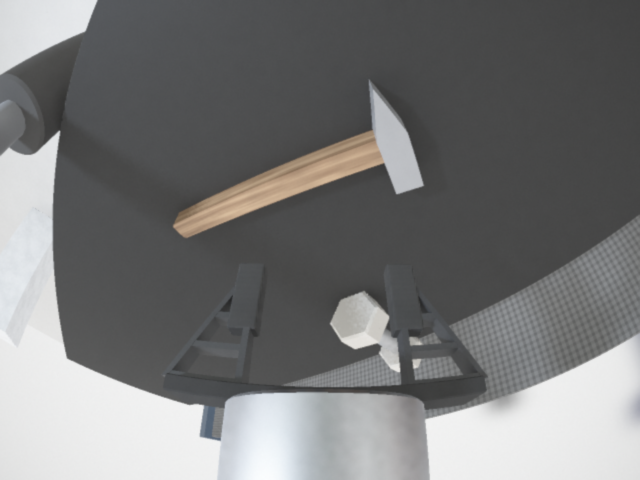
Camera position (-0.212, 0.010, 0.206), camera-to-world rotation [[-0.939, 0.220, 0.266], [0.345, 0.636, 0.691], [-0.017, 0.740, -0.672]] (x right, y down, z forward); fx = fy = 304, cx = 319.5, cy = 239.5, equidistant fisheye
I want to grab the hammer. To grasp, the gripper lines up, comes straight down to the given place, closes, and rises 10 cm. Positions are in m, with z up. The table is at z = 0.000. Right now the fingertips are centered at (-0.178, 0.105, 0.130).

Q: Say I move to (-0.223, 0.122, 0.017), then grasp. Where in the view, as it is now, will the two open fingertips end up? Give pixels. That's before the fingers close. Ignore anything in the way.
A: (359, 136) and (427, 140)

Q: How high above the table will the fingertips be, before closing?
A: 0.017 m

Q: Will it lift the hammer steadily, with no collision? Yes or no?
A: Yes

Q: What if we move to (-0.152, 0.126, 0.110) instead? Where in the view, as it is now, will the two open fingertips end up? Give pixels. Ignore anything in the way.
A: (248, 270) and (339, 271)

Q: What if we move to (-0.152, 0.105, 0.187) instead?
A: (190, 401) and (323, 413)

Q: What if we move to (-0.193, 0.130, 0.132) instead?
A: (320, 297) and (424, 295)

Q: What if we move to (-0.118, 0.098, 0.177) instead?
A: (131, 367) and (235, 383)

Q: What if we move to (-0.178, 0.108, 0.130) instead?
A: (269, 271) and (385, 272)

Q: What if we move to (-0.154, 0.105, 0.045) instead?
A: (253, 168) and (330, 167)

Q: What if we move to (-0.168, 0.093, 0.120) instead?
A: (237, 237) and (352, 237)

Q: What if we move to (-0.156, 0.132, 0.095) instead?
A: (262, 253) and (347, 253)
